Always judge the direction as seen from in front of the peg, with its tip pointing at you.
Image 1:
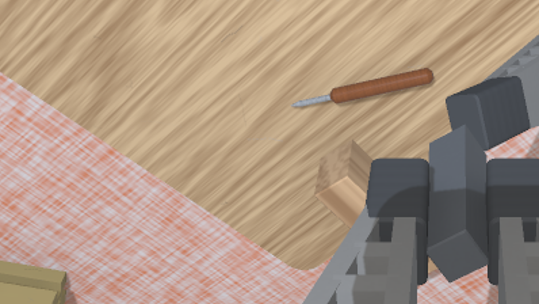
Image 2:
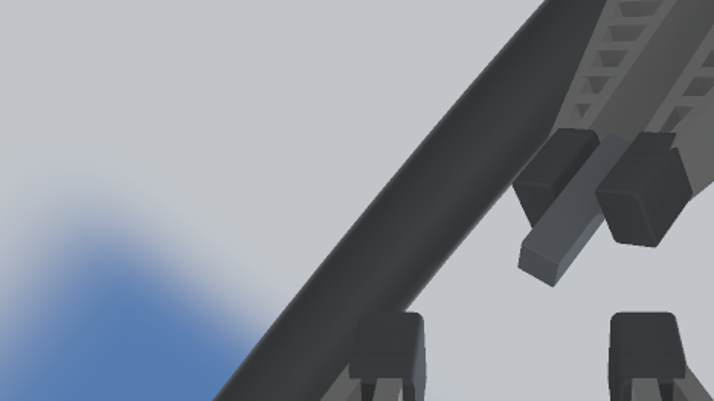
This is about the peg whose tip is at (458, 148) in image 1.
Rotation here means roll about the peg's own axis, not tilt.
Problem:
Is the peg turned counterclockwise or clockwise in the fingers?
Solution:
clockwise
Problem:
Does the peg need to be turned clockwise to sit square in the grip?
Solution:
no
